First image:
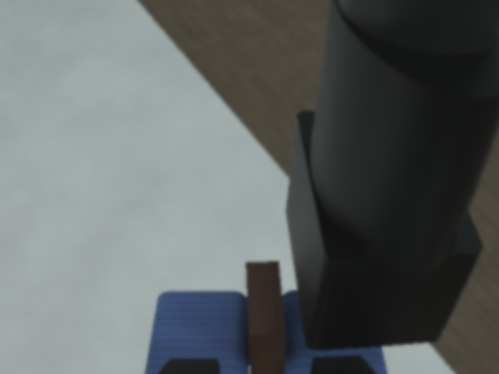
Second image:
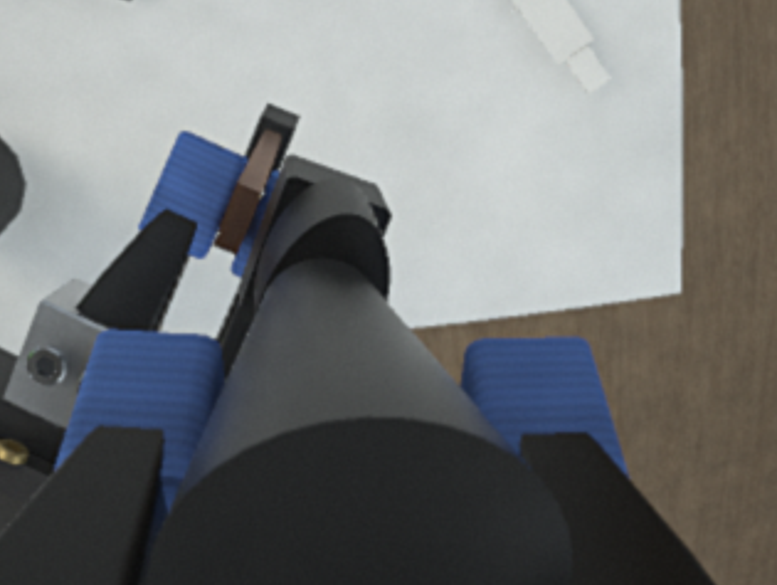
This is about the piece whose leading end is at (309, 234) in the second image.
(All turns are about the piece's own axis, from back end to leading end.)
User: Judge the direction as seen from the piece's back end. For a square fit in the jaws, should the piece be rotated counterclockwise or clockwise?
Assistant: Counterclockwise

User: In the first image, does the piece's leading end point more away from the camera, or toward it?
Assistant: Away

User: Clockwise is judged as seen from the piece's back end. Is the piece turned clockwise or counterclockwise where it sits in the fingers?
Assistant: Clockwise
